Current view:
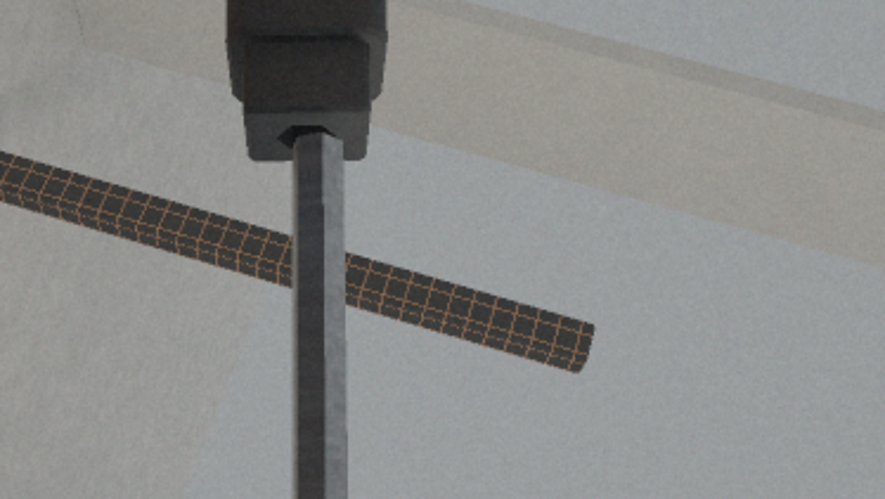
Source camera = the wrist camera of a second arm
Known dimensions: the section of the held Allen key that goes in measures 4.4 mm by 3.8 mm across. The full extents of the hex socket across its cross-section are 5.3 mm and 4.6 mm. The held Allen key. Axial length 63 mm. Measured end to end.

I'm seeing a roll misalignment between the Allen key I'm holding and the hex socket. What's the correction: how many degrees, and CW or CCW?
19° CW
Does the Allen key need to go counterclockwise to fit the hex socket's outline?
No
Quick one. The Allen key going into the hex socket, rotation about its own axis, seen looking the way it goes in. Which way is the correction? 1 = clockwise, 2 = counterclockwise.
1
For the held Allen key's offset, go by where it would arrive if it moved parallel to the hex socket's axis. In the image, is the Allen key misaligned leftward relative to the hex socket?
No
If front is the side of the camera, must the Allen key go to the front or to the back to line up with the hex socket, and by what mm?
To the back, 5 mm.
